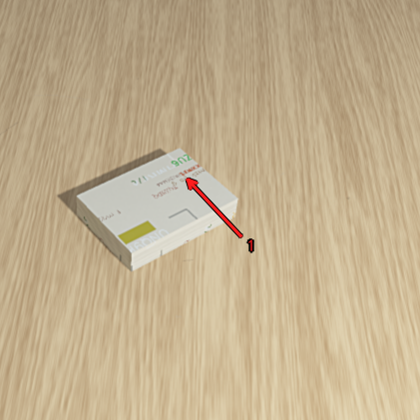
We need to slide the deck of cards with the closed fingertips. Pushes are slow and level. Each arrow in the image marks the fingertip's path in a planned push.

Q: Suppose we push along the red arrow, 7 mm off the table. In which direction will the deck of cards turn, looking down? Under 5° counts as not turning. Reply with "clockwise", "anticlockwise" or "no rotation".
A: anticlockwise
